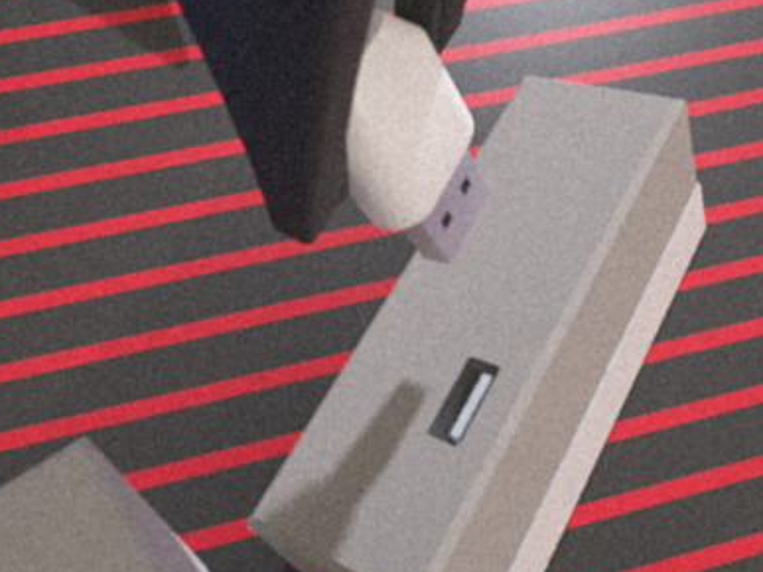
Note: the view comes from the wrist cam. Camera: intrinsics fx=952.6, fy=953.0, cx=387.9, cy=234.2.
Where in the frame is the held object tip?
[457, 224]
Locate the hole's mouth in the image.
[463, 400]
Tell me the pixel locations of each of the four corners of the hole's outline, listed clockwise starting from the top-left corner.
[469, 355], [501, 366], [457, 447], [425, 434]
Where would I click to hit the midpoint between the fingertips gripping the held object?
[372, 123]
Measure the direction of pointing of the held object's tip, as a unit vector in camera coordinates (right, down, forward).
[0.41, 0.55, 0.73]
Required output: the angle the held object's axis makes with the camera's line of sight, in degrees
41.1 deg
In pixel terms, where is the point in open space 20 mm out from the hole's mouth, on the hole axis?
[418, 319]
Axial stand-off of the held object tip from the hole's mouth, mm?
15.2 mm
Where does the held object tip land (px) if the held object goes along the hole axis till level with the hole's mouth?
[486, 289]
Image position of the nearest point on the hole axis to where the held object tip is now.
[430, 341]
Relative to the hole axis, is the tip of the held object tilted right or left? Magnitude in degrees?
Right, 5.6 deg
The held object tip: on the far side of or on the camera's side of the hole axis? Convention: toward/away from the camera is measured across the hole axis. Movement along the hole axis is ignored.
Far side
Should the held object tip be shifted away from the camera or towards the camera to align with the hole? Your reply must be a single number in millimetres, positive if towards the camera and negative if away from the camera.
14.7
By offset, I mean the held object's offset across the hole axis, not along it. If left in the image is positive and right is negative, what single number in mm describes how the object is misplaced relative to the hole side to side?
-9.5 mm
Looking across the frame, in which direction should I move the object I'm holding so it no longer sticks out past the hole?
To the left.
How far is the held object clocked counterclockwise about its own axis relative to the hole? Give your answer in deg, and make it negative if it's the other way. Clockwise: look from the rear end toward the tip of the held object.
0.0
